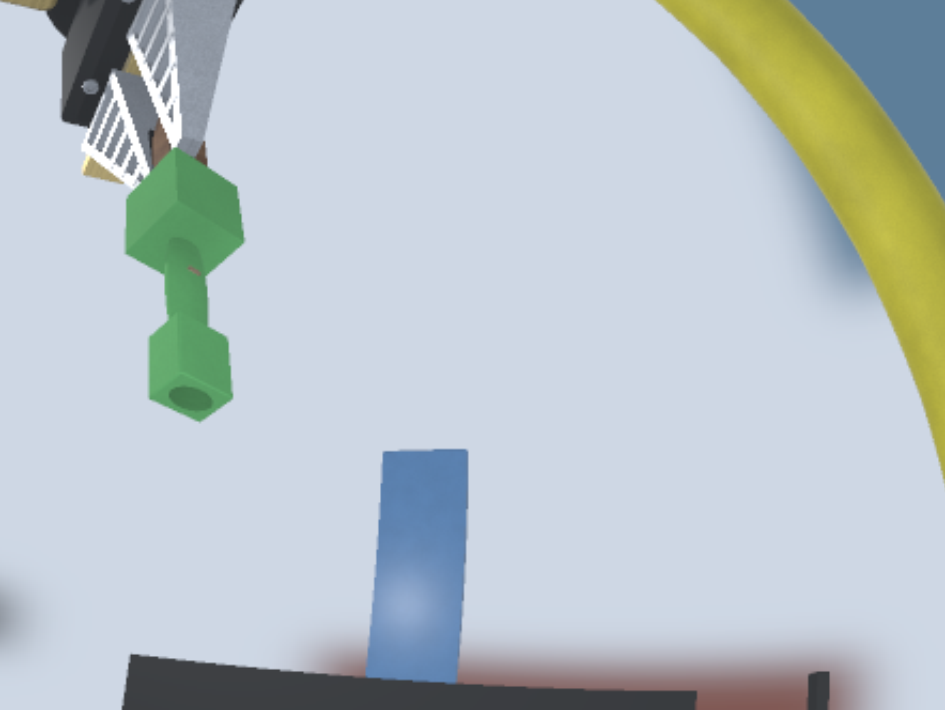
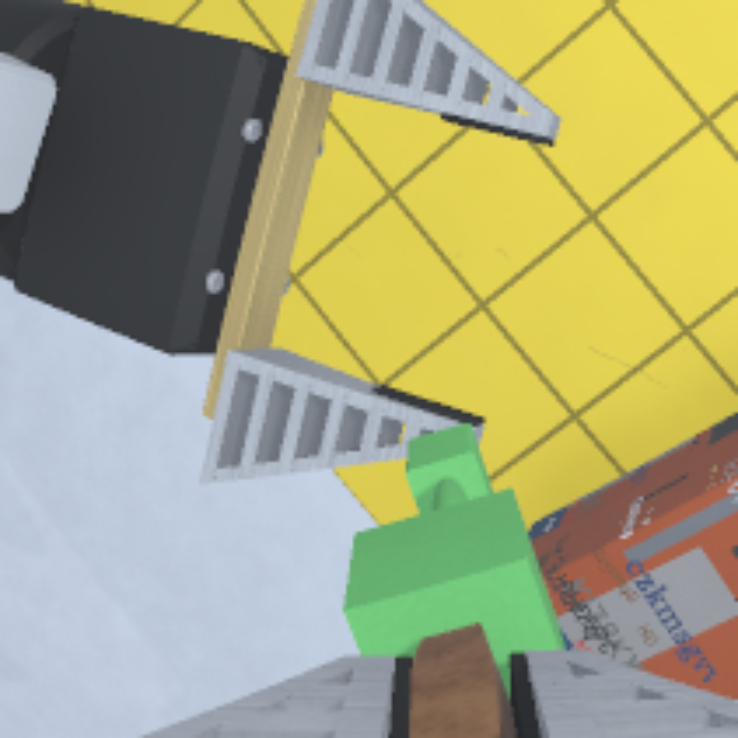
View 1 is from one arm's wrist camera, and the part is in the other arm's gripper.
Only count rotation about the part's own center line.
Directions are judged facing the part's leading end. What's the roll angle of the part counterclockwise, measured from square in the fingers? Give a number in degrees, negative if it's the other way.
-16
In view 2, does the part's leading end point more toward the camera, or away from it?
away
